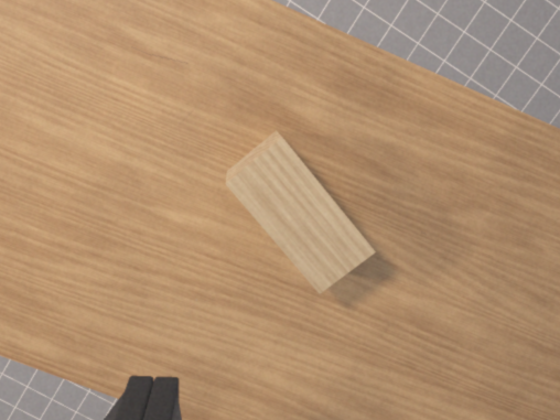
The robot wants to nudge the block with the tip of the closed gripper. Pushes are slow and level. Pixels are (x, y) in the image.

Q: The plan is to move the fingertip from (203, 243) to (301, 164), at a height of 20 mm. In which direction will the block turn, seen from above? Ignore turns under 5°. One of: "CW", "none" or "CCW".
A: CW
